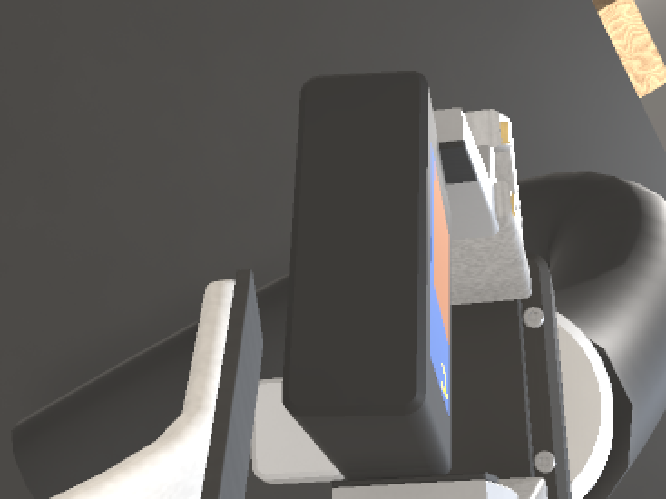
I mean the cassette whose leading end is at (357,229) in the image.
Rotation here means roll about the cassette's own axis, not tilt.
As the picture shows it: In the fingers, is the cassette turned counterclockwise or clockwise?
clockwise
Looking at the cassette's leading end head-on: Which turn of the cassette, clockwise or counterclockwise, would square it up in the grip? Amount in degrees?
counterclockwise, 3°
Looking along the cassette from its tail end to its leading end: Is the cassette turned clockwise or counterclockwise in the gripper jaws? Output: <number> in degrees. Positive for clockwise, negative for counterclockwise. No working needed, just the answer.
-3
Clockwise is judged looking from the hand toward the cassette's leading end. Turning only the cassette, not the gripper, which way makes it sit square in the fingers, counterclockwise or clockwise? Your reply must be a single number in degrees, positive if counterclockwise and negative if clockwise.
-3
